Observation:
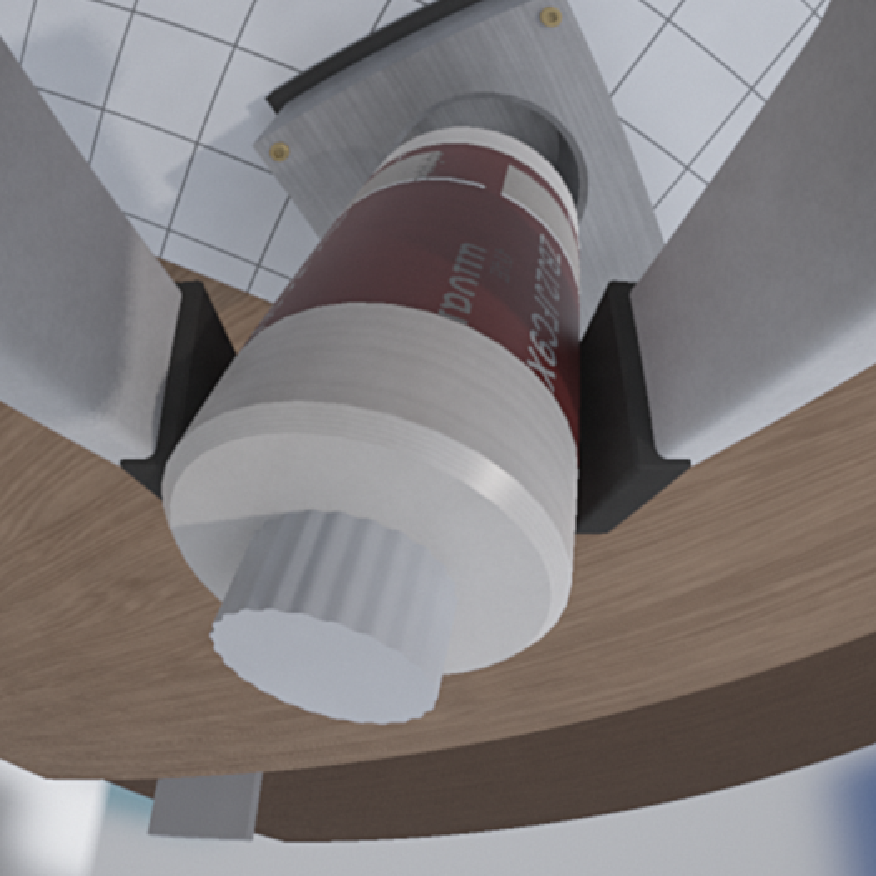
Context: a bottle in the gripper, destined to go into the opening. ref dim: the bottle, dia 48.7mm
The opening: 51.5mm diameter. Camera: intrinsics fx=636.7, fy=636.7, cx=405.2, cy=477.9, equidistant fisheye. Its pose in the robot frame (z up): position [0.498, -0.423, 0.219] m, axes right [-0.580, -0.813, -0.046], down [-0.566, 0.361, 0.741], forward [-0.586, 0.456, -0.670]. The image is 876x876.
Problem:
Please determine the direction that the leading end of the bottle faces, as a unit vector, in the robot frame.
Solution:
[-0.11, -0.13, -0.99]
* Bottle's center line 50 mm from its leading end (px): (427, 351)
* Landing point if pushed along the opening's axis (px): (465, 181)
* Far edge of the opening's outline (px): (495, 272)
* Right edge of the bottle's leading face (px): (569, 225)
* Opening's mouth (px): (485, 191)

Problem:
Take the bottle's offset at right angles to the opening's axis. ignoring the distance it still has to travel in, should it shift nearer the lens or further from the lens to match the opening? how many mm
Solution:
further from the lens, 3.4 mm

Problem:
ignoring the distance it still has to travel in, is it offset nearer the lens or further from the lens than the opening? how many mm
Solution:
nearer the lens, 3.4 mm

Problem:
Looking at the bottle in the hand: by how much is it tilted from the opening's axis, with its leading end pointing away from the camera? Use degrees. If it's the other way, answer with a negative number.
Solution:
3

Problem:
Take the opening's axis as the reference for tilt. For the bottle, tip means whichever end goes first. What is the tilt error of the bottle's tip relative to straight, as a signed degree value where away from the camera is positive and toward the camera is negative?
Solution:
+3°
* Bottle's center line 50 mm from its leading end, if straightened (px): (479, 360)
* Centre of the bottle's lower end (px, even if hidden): (469, 227)
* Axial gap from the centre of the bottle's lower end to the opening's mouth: 29.3 mm

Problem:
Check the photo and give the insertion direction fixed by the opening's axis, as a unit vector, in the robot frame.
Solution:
[0.00, 0.00, -1.00]

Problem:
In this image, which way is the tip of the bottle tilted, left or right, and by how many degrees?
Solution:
Right, 9 degrees

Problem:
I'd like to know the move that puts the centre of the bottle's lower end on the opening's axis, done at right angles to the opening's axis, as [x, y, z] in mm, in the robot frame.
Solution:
[-5.3, -3.1, 0.0]
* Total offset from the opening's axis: 6.1 mm
